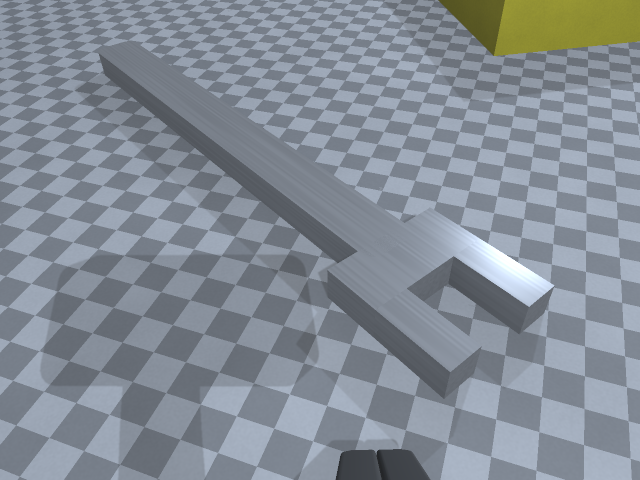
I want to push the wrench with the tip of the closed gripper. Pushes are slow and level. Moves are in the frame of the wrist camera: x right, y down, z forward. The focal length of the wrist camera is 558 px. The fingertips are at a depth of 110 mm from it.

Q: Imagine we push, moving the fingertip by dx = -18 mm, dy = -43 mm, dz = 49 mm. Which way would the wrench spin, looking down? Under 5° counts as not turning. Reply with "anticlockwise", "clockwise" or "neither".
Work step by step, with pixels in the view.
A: The push goes from [376, 457] to [294, 238].
In the view, it goes mostly up.
The center of mass is at [264, 165].
The push's line passes through the center of mass.
Pushing up, through the center of mass, slides it with almost no turn.
Answer: neither

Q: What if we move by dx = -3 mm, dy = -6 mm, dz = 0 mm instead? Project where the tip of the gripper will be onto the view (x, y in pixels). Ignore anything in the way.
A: [360, 427]

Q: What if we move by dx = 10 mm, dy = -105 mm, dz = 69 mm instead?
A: [386, 46]
